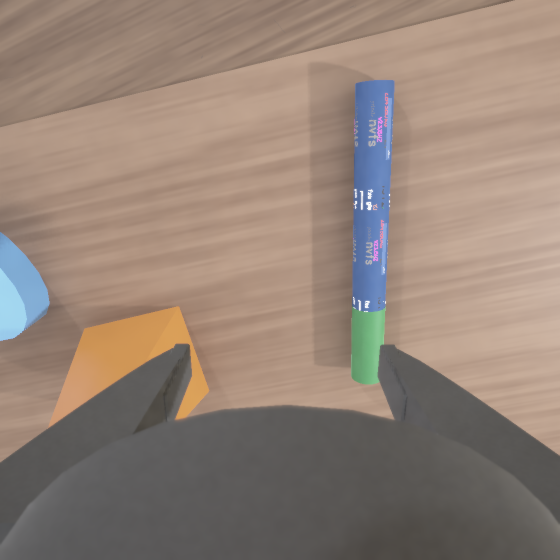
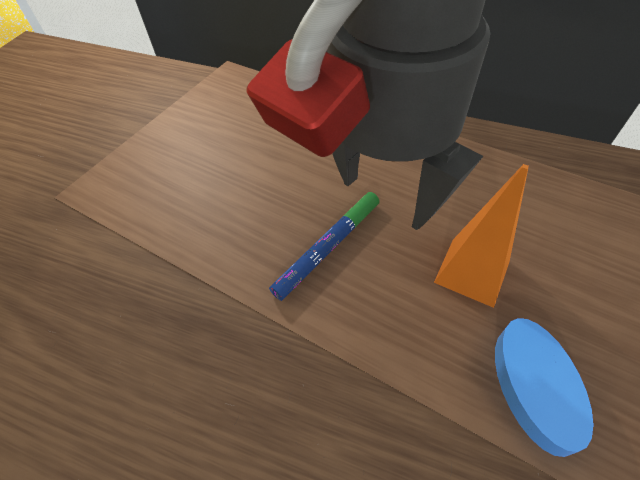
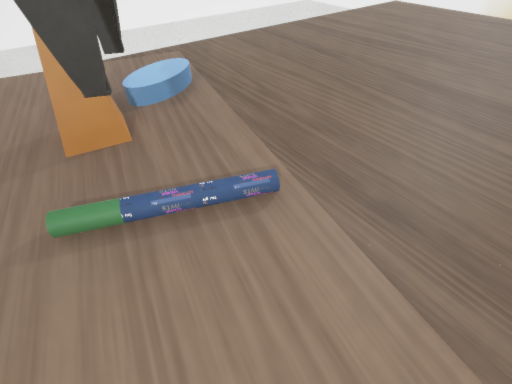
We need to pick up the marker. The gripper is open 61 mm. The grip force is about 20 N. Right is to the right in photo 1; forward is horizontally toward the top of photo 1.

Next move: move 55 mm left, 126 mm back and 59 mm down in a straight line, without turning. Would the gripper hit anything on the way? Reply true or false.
true
